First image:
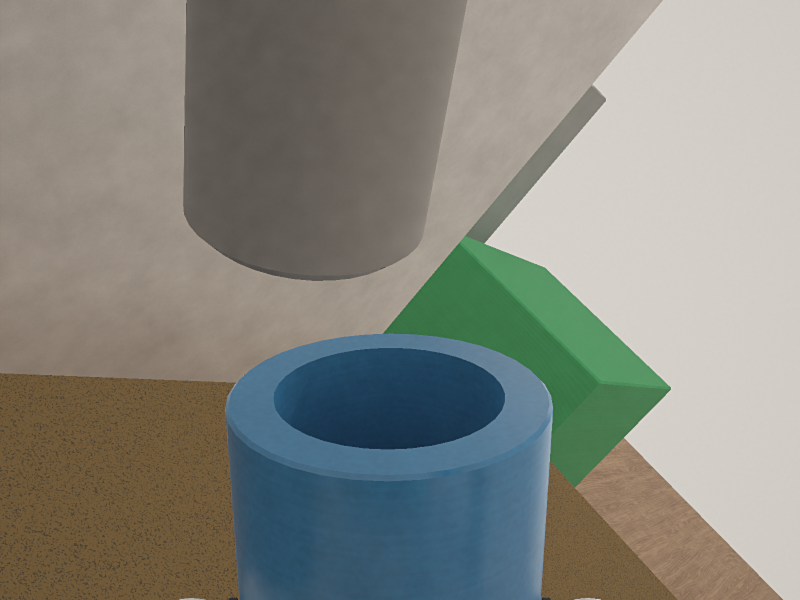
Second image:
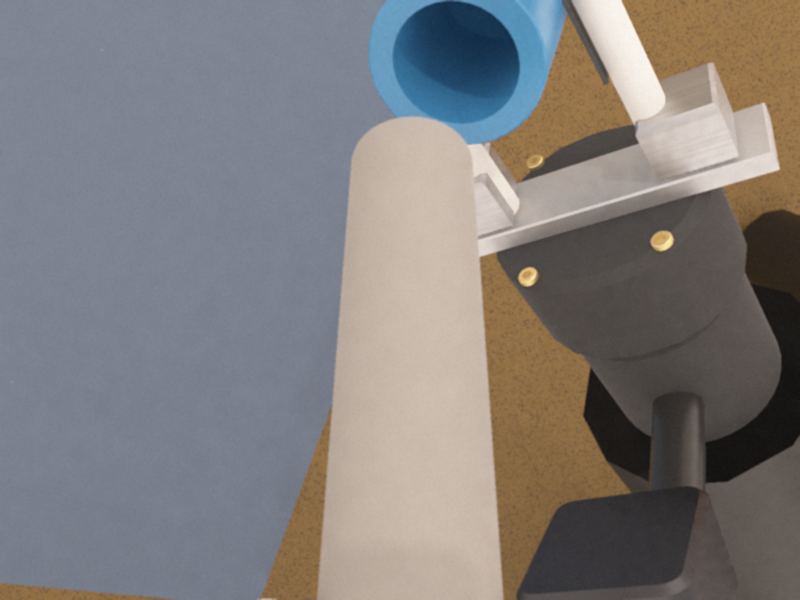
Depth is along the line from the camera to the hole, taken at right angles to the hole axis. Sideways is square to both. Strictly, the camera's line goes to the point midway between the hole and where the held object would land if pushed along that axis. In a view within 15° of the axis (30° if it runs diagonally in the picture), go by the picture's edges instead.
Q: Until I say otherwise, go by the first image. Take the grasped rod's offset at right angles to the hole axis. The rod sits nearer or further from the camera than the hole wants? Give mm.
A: Nearer, 6.6 mm.
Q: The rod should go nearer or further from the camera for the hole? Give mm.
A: Further, 6.6 mm.
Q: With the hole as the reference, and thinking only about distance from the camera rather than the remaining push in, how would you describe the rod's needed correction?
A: Further from the camera
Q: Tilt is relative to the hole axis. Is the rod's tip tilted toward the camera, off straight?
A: No.
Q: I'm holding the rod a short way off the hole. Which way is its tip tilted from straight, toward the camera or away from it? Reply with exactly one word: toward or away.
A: away
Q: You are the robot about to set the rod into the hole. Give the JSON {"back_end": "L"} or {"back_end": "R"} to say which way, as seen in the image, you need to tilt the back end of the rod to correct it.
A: {"back_end": "L"}
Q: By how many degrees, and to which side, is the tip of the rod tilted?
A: 8° to the left
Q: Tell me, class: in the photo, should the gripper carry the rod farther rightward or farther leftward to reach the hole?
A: It should carry it farther rightward.
